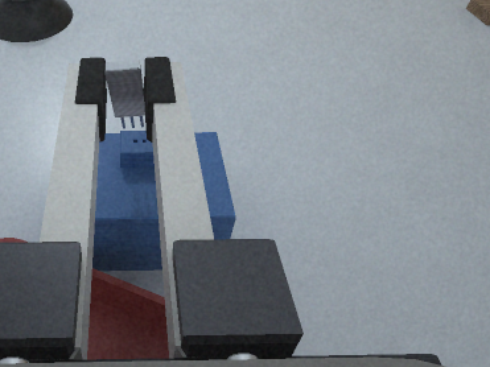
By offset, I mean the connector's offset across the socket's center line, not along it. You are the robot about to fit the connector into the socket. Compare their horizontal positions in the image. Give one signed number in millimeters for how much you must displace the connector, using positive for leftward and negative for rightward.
-4.3 mm
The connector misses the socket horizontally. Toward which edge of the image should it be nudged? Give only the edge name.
right
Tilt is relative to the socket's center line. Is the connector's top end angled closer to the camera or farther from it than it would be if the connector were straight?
It's angled closer to the camera.
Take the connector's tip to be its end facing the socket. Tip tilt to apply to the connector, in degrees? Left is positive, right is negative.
+6°
